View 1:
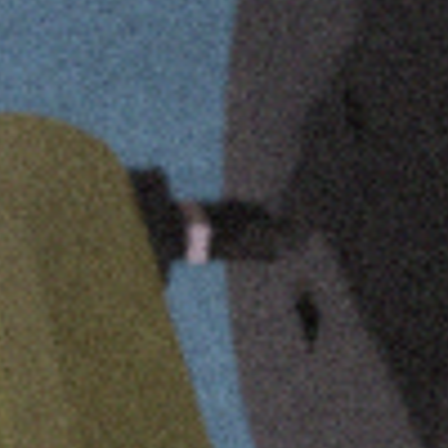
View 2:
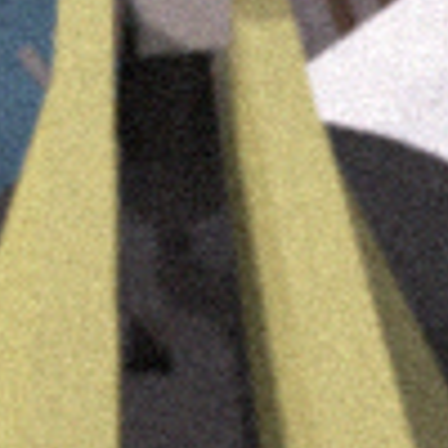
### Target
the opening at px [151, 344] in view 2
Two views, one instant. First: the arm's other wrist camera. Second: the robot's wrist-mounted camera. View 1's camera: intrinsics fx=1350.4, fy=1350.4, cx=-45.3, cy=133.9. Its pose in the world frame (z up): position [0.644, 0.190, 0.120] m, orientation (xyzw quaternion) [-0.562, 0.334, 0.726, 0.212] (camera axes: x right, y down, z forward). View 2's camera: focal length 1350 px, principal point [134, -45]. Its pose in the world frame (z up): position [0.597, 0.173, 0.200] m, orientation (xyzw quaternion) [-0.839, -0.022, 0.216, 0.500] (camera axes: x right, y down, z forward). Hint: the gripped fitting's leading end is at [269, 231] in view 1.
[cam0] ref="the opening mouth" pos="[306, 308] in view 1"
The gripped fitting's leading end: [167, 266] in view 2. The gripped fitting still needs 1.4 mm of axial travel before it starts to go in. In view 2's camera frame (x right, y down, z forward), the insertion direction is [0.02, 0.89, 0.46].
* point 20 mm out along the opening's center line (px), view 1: [91, 304]
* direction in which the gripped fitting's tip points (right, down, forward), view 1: [1.00, 0.02, 0.04]
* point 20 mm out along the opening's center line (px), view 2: [148, 184]
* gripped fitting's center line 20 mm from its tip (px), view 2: [166, 110]
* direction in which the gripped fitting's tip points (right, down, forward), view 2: [0.02, 0.89, 0.46]
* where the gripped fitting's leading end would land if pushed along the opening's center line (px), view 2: [167, 276]
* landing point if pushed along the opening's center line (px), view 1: [283, 231]
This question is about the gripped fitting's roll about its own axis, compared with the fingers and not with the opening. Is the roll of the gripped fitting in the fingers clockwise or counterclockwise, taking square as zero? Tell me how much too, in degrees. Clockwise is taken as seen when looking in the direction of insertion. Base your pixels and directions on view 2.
10 degrees counterclockwise
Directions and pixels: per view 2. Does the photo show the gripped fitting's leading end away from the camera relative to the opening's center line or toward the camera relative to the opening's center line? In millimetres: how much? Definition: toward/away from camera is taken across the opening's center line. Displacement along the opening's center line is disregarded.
10 mm away
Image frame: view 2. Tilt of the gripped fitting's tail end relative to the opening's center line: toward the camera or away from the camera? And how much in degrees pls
0 degrees
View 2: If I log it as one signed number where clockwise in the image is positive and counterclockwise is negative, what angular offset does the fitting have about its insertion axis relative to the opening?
-16°
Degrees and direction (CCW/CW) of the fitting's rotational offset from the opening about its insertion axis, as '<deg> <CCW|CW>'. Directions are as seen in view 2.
16 CCW
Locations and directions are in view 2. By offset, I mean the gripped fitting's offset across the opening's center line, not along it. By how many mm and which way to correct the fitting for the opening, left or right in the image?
2 mm left
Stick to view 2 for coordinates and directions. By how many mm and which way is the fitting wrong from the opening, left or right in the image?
2 mm right
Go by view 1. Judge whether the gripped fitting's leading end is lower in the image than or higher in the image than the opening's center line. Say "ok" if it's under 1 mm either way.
higher
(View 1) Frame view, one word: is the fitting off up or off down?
up
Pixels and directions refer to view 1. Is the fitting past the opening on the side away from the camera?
Yes
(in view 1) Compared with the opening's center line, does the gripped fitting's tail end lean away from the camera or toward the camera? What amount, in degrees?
0 degrees
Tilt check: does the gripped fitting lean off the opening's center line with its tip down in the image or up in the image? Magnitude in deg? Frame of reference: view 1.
0 degrees
